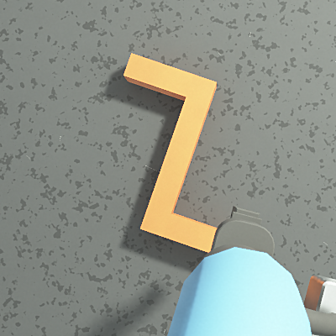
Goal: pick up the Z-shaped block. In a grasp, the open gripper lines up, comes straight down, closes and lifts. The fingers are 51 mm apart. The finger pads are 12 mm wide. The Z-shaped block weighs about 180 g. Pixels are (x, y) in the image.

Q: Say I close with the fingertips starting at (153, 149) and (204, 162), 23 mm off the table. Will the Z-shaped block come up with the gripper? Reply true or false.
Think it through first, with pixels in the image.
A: Way in: clear.
The fingers overlap it by 7 mm from their tips.
Width at the pads: 23 mm
Once gripped, the pads press on it about 5° from head-on.
Weight: about 180 g
Center of mass: (179, 156), 1 mm horizontally from the middle of where it's gripped
The pads can hold that.
Answer: true
